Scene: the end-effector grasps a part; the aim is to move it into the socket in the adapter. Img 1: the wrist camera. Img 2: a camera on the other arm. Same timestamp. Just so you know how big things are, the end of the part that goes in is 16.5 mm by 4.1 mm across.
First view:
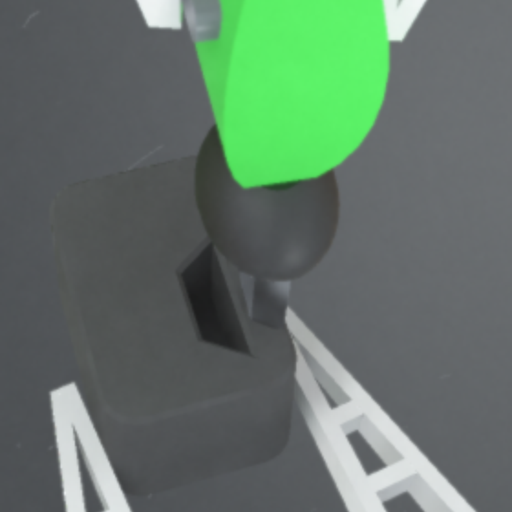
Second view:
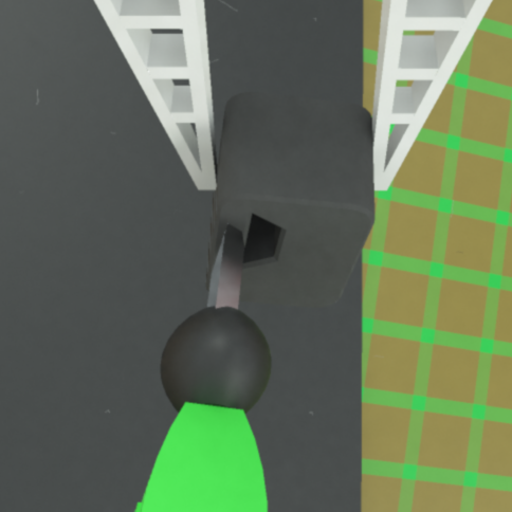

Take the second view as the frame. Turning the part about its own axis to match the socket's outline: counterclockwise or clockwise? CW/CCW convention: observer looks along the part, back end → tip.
counterclockwise

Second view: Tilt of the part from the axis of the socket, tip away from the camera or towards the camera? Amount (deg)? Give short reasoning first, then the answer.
If it were straight, the part would be seen about 60° from end-on
It's seen about 61° from end-on
Its back end leans 61 - 60 = 1° away from the camera, so its tip points towards the camera
So: towards, 1°

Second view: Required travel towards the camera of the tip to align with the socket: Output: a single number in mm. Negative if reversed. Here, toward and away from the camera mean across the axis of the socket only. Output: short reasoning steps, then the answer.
The second view: tip at [230, 239], socket at [261, 244]
The first view: tip at [255, 296], socket at [211, 298]
Let g be the gap along the axis, d the offset away from the second view's camera, and s the offset to the right in the second view
s ≈ -5.9 mm
In the second view it looks -0.6 mm out along the axis: 0.87 g + 0.49 d + 0.01 s = -0.6
In the first view it looks 0.3 mm out along the axis: 0.52 g + 0.79 d - 0.31 s = 0.3
Solving: g = 0.7 mm, d = -2.4 mm
So: -2.4

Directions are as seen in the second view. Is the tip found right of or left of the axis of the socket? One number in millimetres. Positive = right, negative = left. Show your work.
Tip at [230, 239], socket at [261, 244]
Gap along the axis ≈ 0.7 mm
Pushed straight in, it lands at [230, 236]
Its miss has a component of 31.4 px left
Scale that way ≈ 5.32 px/mm
Offset = 31.4 / 5.32 = 5.9 mm
So: -5.9

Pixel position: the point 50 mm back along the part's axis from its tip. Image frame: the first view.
[280, 66]

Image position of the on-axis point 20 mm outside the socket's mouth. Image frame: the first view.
[212, 220]

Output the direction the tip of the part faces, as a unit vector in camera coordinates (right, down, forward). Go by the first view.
[-0.08, 0.67, 0.73]

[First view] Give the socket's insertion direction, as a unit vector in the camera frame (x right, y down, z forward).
[-0.05, 0.65, 0.76]

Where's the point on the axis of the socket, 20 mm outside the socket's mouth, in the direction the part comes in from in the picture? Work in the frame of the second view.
[257, 342]

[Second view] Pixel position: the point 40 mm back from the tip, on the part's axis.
[205, 452]

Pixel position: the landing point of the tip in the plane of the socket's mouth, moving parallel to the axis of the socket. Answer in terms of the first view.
[254, 299]

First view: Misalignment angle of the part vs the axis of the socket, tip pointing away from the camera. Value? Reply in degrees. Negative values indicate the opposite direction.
-2

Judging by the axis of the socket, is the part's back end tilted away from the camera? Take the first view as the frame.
yes
